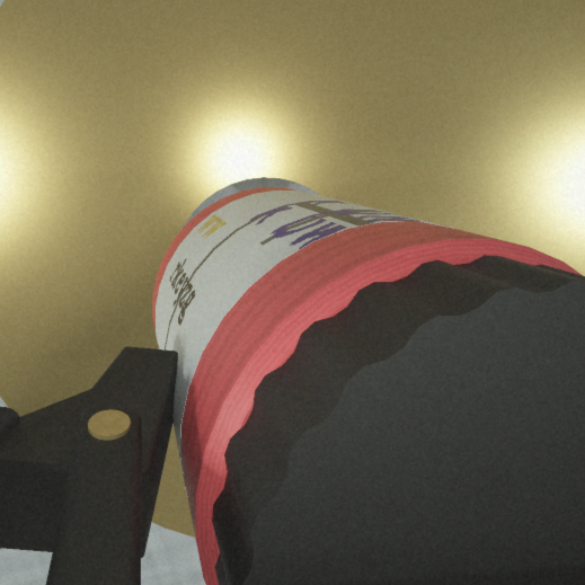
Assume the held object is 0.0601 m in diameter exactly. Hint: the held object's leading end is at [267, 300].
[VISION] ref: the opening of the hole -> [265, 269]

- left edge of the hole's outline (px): [173, 269]
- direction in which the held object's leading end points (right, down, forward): [-0.22, -0.18, 0.96]
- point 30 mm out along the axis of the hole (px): [269, 289]

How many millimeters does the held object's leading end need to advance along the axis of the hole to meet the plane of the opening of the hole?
Can't tell exactly from nearly end-on: probably 26 to 45 mm. A look from the side would settle it.
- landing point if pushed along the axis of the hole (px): [261, 269]

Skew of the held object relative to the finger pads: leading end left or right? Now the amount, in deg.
12° left

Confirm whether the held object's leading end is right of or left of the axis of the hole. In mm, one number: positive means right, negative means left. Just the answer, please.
-1.4

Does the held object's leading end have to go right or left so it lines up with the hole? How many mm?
1.4 mm right

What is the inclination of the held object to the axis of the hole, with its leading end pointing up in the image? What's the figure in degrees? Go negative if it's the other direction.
1

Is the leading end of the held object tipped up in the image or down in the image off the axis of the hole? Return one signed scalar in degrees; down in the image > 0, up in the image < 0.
-1

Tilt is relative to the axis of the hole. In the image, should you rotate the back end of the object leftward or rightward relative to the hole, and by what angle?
Leftward, 12°

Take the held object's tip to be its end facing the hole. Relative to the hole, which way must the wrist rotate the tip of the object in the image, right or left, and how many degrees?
Right, 12 degrees
